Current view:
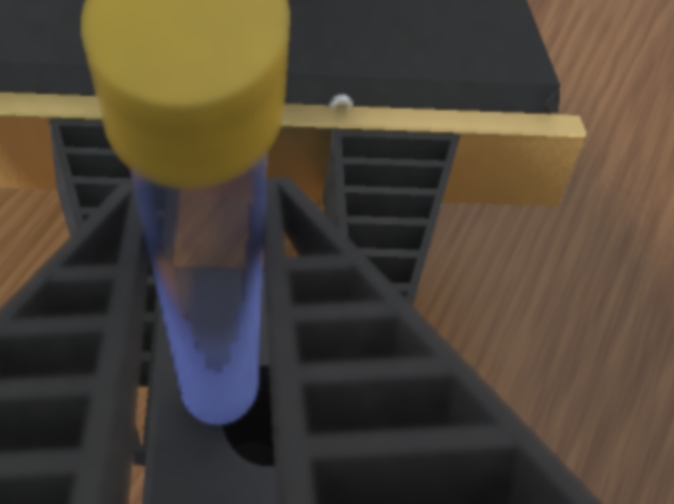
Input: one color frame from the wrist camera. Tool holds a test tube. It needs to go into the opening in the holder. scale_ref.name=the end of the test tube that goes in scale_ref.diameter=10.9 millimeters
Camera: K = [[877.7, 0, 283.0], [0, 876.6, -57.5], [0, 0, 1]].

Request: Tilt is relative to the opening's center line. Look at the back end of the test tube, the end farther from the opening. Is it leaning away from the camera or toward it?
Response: Toward it
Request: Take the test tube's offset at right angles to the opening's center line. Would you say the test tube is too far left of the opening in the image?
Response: Yes
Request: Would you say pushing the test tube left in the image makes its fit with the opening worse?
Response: Yes
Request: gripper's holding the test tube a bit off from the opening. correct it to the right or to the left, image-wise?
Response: to the right
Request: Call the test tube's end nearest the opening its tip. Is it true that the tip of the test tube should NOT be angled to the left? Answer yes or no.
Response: no
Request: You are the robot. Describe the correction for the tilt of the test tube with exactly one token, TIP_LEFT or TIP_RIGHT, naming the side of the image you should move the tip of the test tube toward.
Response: TIP_LEFT
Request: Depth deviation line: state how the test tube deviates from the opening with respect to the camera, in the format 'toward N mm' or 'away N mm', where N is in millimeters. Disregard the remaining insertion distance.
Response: away 2.2 mm
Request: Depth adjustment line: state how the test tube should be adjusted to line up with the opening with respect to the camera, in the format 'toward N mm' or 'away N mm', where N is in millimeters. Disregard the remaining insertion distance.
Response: toward 2.2 mm
